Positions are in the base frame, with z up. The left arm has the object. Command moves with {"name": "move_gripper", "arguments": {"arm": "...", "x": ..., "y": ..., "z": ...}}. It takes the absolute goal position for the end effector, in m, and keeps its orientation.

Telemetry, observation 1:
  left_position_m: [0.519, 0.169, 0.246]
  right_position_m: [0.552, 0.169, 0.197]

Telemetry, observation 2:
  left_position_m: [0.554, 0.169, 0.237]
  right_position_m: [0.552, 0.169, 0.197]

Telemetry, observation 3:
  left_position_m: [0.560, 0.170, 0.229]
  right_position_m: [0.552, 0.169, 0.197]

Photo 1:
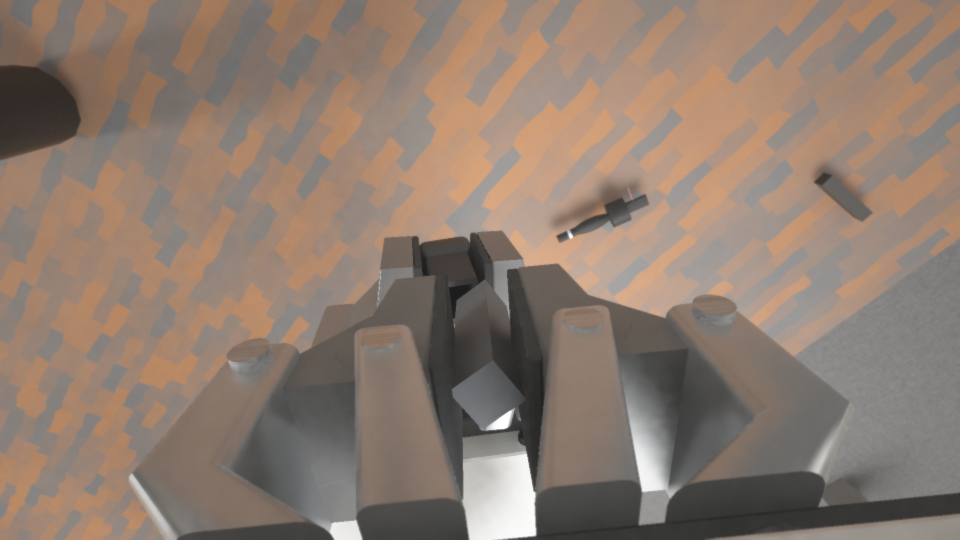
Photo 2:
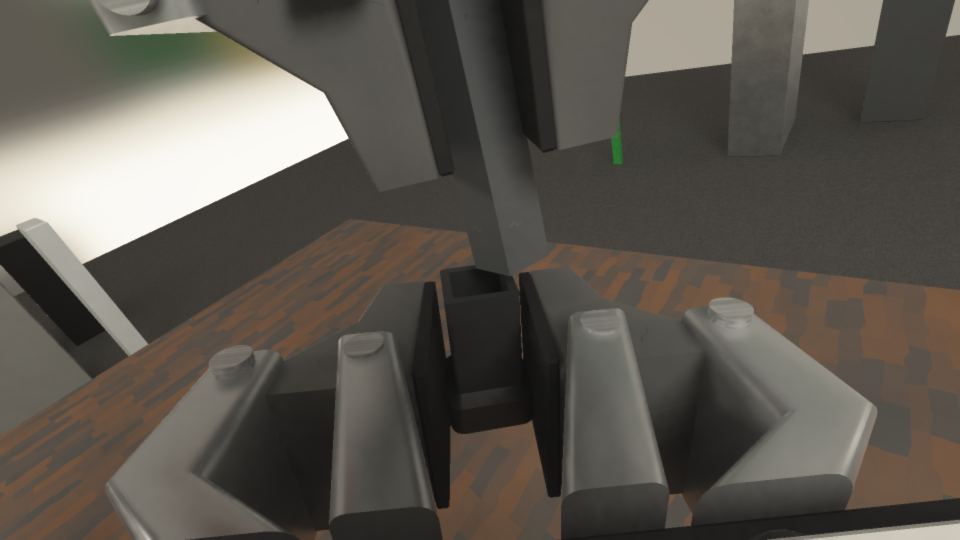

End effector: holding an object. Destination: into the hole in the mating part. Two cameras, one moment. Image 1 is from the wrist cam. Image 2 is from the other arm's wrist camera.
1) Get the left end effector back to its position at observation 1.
{"name": "move_gripper", "arguments": {"arm": "left", "x": 0.519, "y": 0.169, "z": 0.246}}
